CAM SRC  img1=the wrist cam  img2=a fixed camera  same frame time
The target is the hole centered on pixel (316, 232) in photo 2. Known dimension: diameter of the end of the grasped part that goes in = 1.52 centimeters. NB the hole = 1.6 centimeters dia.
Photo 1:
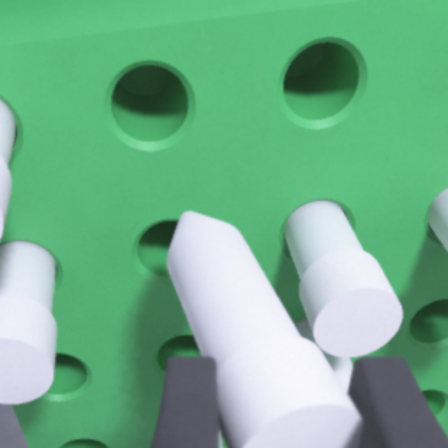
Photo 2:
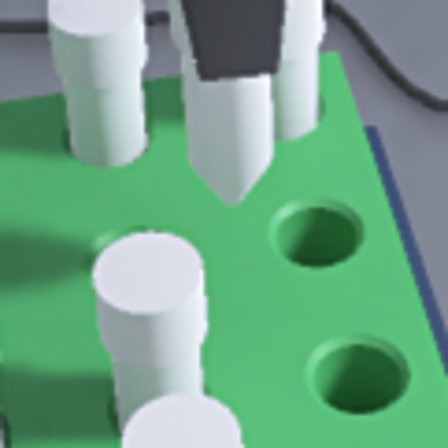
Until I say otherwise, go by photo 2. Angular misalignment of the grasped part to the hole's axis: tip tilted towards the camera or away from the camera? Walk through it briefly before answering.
Tip at (231, 197)
30 mm back along its center line: (227, 94)
If it were straight, that would be at (224, 75)
The difference has a component of 17.4 px towards the camera
At about 3.82 px/mm, that's 17.4 / 3.82 = 4.6 mm
Its rear end leans asin(4.6 / 30) = 9° that way, so its tip points away from the camera
Answer: Away

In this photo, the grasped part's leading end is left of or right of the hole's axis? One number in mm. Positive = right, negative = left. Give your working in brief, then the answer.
Tip at (231, 197), hole at (316, 232)
Gap along the axis ≈ 17.5 mm
Pushed straight in, it lands at (235, 263)
Its miss has a component of 82.2 px left
Scale that way ≈ 5.24 px/mm
Offset = 82.2 / 5.24 = 15.7 mm
Answer: -15.7

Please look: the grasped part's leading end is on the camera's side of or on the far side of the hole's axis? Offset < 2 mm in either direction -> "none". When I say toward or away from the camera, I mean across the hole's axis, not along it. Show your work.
Photo 2: tip at (231, 197), hole at (316, 232)
Photo 1: tip at (188, 219), hole at (150, 107)
Let g be the gap along the axis, d the offset away from photo 2's camera, and s the offset to the right in photo 2
s ≈ -15.7 mm
In photo 2 it looks 6.7 mm out along the axis: 0.7 g + 0.72 d + 0.02 s = 6.7
In photo 1 it looks 4.7 mm across the axis (right is positive): -0.99 d + 0.15 s = 4.7
Solving: g = 17.3 mm, d = -7.1 mm
Answer: Camera's side
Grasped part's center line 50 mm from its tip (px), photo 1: (272, 391)
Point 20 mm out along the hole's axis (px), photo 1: (156, 151)
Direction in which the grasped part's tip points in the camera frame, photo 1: [-0.26, -0.64, 0.72]
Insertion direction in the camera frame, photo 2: [0.03, 0.80, 0.60]
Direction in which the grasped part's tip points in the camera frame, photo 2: [0.01, 0.70, 0.71]
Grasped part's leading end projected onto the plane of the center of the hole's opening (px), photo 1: (181, 178)

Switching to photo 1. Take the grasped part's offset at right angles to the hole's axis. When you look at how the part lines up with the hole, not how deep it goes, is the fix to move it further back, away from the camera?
No

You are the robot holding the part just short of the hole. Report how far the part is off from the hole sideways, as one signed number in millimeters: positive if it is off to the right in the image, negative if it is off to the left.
+4.1 mm
